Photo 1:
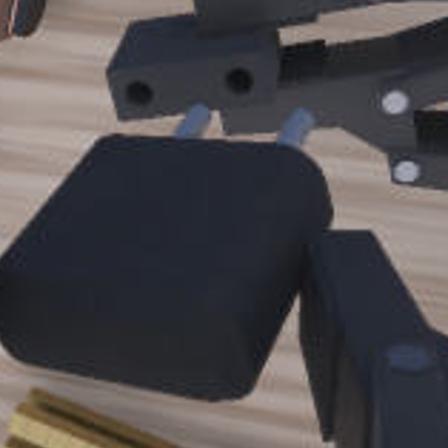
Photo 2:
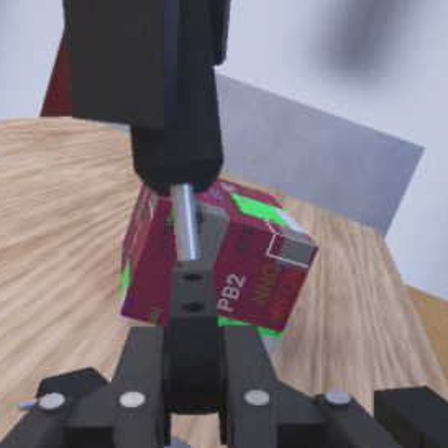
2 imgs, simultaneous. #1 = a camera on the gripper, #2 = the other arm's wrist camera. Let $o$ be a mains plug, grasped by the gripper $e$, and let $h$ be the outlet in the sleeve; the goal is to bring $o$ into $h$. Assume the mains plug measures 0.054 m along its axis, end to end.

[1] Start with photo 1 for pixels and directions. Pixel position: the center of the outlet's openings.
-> [188, 87]
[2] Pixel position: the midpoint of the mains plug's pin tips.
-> [251, 115]
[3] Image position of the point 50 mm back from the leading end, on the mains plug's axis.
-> [111, 329]
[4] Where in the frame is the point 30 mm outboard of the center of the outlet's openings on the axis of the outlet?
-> [159, 175]
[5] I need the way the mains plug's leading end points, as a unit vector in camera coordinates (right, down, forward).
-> [0.44, -0.48, 0.76]
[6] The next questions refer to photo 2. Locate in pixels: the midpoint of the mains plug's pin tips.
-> [189, 260]
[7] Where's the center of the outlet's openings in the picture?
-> [193, 291]
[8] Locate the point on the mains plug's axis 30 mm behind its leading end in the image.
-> [175, 125]
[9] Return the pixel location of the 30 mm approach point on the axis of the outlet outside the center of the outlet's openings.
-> [191, 169]
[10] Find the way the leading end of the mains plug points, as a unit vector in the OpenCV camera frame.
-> [0.10, 0.99, -0.06]
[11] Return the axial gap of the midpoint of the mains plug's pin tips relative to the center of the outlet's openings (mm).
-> 12 mm
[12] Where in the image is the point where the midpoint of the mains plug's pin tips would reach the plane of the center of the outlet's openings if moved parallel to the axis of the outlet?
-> [190, 313]
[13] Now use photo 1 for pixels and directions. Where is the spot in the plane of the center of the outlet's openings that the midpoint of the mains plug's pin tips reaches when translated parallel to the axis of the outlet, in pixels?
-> [257, 82]
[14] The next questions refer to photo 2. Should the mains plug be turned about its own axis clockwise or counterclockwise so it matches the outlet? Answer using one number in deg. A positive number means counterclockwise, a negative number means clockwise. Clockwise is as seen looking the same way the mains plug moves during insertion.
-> -1
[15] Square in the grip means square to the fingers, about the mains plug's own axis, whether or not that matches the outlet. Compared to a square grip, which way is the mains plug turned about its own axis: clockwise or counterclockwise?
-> Counterclockwise
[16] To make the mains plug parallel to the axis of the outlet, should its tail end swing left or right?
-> Right
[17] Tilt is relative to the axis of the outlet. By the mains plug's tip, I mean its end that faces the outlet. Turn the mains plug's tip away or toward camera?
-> away
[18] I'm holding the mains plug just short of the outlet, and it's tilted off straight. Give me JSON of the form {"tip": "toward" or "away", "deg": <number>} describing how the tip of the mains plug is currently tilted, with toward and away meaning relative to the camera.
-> {"tip": "toward", "deg": 18}
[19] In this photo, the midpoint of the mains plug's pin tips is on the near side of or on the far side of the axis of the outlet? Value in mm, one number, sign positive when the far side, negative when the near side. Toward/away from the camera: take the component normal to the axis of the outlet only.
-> -13
